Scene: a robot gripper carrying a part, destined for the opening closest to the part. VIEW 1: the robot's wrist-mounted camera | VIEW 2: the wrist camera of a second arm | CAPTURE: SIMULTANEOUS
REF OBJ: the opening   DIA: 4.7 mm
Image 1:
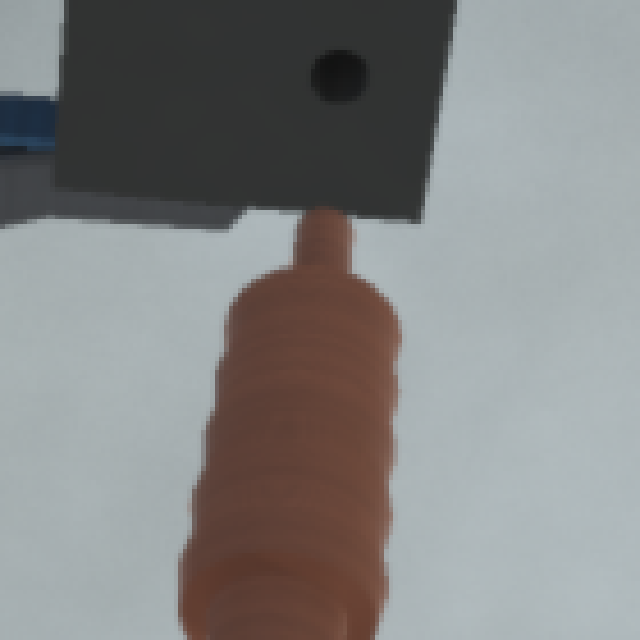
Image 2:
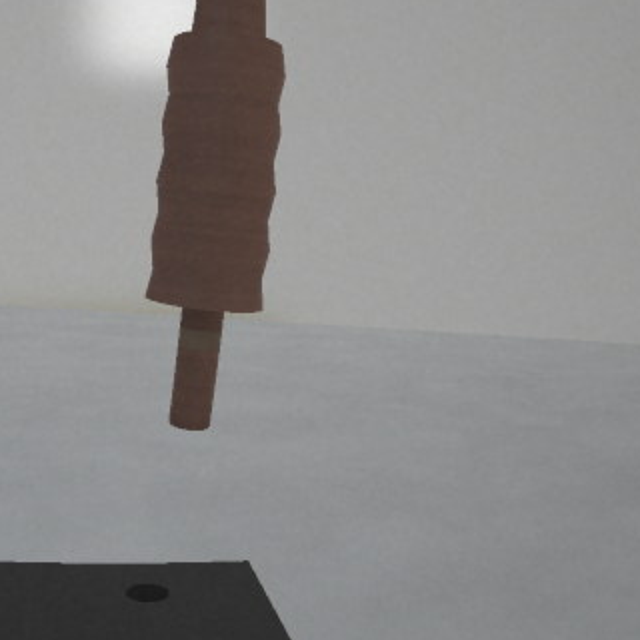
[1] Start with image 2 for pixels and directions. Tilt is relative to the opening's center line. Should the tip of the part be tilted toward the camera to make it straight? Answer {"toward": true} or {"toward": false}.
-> {"toward": true}

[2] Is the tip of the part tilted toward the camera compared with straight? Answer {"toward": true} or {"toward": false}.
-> {"toward": false}

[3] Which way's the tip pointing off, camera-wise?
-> Away from the camera.

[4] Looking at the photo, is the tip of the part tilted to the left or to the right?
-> To the left.

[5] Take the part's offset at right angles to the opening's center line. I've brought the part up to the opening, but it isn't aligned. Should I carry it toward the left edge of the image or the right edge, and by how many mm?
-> The left edge, 3.6 mm

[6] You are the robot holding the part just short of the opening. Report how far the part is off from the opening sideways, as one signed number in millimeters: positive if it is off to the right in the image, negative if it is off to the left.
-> +3.6 mm

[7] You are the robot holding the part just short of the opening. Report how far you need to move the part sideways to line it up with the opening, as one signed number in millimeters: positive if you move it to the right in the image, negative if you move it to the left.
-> -3.6 mm

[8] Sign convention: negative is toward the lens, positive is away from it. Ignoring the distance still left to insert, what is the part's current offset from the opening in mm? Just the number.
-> -0.9
